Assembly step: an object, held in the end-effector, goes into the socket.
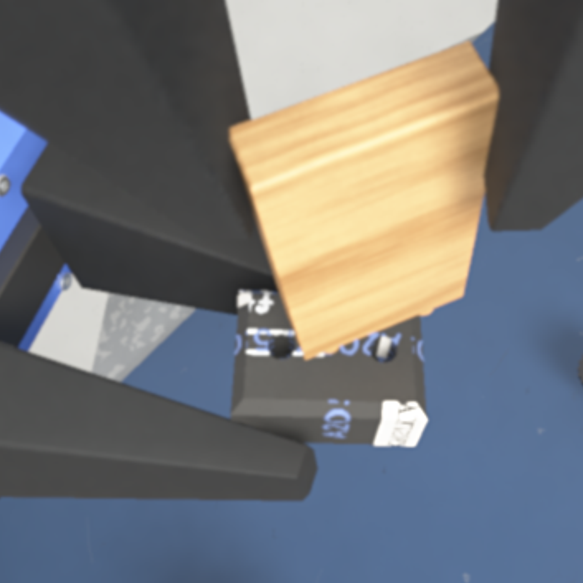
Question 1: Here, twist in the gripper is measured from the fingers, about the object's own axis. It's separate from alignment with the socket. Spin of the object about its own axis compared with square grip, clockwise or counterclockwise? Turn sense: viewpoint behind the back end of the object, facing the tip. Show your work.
Across its tip, its midline runs from (318, 347) to (432, 301)
Square in the fingers, that would run from (314, 325) to (438, 323)
So it's rolled about 22° counterclockwise
So: Counterclockwise

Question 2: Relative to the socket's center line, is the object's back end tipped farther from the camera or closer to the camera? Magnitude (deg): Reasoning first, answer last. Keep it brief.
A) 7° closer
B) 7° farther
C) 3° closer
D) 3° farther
If it were straight, the object would be seen about 28° from end-on
It's seen about 21° from end-on
Its back end leans 28 - 21 = 7° closer to the camera, so its tip points farther from the camera
So: A

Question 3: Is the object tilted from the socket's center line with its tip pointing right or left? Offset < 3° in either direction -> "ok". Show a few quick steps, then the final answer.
Tip at (376, 324)
50 mm back along its center line: (369, 196)
If it were straight, that would be at (416, 163)
The difference has a component of 40.0 px left
At about 7.05 px/mm, that's 40.0 / 7.05 = 5.7 mm
Its back end leans asin(5.7 / 50) = 7° that way, so its tip points right
So: Right

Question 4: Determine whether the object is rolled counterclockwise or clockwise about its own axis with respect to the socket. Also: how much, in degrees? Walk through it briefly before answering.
Across its tip, its midline runs from (318, 347) to (432, 301)
Matched to the socket, that would run from (314, 325) to (438, 323)
So it's rolled about 22° counterclockwise
So: Counterclockwise, 22°

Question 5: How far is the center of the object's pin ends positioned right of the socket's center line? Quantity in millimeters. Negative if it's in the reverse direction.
7.5

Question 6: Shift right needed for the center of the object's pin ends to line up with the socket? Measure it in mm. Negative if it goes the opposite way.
-7.5

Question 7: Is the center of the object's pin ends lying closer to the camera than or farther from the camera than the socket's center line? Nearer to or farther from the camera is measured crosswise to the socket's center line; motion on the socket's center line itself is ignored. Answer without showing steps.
Farther

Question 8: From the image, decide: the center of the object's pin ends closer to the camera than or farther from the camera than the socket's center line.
Farther
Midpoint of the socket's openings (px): (332, 348)
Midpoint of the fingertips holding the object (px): (368, 186)
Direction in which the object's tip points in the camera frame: [0.06, 0.41, 0.91]
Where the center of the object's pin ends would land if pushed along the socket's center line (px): (374, 329)
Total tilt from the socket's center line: 10°
